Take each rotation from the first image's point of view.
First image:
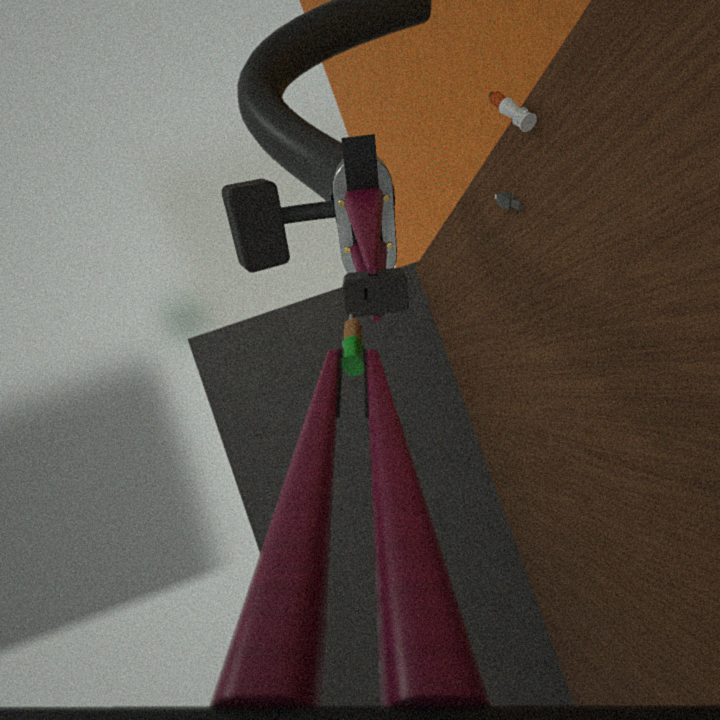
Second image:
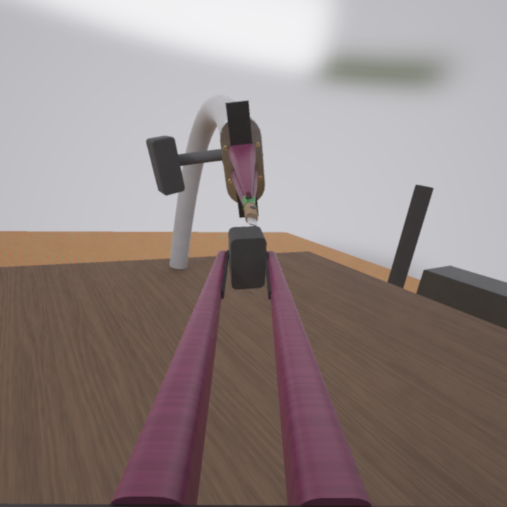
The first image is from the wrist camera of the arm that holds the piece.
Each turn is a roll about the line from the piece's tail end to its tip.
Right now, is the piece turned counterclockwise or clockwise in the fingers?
counterclockwise
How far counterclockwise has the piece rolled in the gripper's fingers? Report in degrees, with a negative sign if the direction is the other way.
+25
